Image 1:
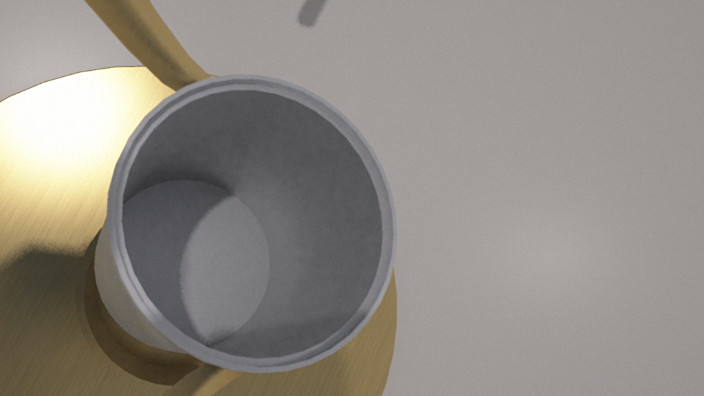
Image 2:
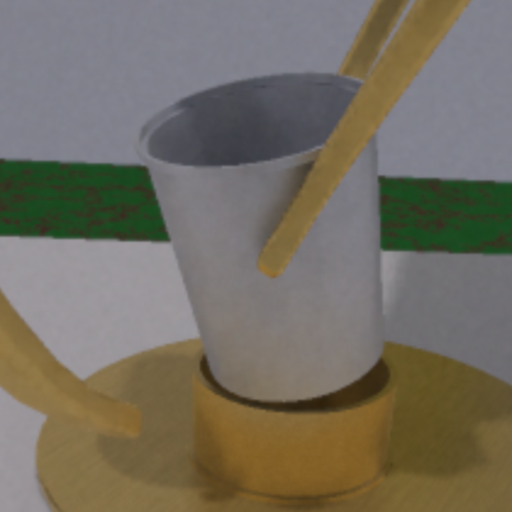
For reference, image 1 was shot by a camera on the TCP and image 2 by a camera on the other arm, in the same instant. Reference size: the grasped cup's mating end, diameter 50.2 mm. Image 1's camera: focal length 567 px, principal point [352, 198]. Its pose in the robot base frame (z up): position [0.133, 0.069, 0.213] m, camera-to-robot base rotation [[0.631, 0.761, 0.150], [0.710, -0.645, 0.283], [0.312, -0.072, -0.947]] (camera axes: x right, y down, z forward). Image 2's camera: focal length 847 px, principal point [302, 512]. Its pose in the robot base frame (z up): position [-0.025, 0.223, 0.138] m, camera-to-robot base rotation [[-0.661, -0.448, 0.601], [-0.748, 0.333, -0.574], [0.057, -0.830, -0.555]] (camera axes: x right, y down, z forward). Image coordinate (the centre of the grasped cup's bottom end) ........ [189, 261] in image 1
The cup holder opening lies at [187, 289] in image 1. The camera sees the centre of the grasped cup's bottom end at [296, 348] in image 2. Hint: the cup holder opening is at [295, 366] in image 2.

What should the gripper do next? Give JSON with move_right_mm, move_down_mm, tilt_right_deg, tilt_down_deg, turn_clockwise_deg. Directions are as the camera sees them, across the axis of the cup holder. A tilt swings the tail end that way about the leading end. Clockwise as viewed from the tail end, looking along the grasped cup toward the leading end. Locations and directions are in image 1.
{"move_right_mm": -0.2, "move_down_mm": 8.8, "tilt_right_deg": -11, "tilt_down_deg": 10, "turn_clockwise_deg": 0}
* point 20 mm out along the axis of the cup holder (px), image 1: [189, 295]
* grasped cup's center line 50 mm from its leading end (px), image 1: [247, 228]
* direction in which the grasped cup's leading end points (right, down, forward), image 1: [-0.49, 0.24, 0.84]
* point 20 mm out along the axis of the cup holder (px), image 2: [298, 301]
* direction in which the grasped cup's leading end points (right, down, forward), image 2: [0.14, 0.72, 0.68]
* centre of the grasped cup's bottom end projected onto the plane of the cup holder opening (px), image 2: [294, 378]
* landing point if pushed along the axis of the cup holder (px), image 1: [188, 260]
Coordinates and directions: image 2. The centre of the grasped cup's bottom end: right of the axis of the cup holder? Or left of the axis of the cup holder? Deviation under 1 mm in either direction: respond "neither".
neither
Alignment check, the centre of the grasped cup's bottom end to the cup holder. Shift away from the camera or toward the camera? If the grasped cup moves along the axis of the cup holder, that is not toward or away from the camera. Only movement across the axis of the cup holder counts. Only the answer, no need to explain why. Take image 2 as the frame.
away
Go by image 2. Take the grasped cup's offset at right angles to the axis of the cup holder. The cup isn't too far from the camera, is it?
No, it isn't.
